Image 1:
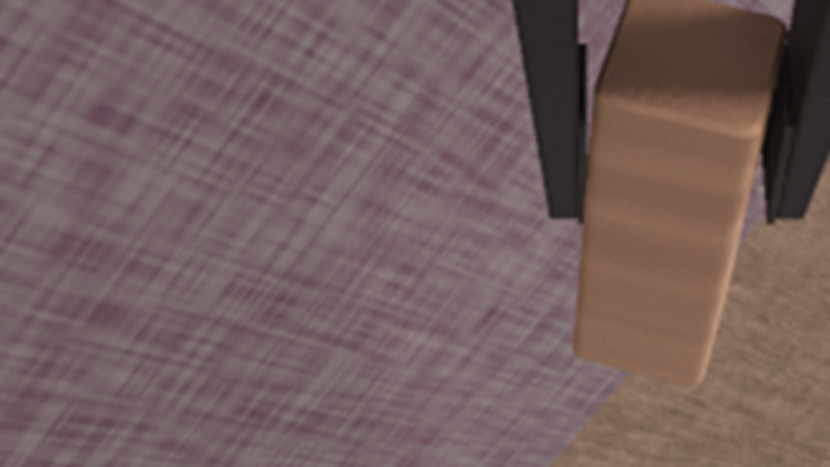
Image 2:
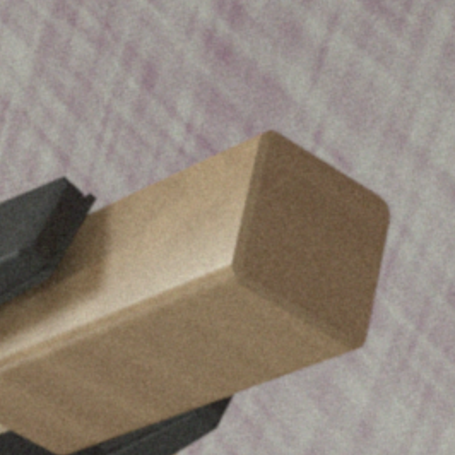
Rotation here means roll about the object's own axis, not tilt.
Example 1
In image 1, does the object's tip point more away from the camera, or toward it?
away
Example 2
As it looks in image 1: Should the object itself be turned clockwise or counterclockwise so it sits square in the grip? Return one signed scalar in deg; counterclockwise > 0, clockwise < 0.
+16
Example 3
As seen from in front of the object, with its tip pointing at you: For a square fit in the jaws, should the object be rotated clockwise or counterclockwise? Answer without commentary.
clockwise
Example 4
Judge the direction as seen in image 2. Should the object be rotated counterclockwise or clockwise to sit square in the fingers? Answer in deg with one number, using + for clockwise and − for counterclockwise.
+16
